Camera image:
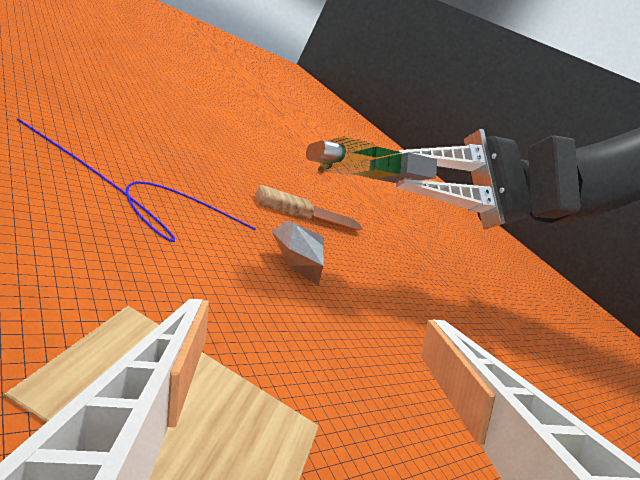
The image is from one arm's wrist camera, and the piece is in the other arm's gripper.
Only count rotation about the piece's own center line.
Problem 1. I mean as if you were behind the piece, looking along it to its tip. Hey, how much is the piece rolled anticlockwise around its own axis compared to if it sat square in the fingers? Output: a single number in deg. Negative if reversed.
17
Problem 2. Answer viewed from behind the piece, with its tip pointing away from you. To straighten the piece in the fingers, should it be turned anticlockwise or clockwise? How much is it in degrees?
Clockwise, 17°
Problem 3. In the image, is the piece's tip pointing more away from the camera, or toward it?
Toward
